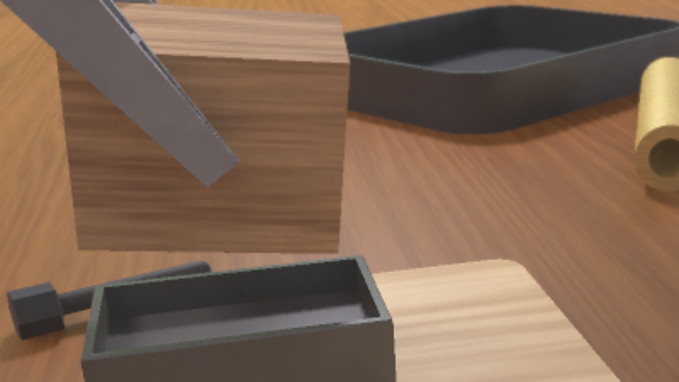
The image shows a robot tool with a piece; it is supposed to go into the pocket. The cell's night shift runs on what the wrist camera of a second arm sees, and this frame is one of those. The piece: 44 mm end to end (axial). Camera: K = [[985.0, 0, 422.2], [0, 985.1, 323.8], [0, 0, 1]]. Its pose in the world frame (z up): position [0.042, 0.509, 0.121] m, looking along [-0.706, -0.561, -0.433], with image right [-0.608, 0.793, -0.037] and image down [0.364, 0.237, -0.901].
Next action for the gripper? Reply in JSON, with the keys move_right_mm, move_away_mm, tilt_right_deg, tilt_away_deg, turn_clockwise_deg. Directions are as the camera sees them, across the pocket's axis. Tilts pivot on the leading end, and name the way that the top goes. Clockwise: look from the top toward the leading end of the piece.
{"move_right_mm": 2.7, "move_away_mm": -8.4, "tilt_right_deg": -6, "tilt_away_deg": 10, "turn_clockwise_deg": -4}
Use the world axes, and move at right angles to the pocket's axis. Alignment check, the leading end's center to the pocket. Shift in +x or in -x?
+x
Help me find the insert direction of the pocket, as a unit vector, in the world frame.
[0.00, 0.00, -1.00]
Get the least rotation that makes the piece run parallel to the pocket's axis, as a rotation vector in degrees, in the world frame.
[12, -2, 0]
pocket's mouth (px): (236, 301)
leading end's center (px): (213, 218)
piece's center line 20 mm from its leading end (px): (211, 139)
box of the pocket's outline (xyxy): [92, 258, 381, 353]
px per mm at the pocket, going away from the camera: 1.7
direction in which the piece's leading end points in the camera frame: [-0.10, 0.82, 0.56]
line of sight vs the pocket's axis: 67°
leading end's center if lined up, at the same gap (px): (226, 229)
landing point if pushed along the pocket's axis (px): (222, 289)
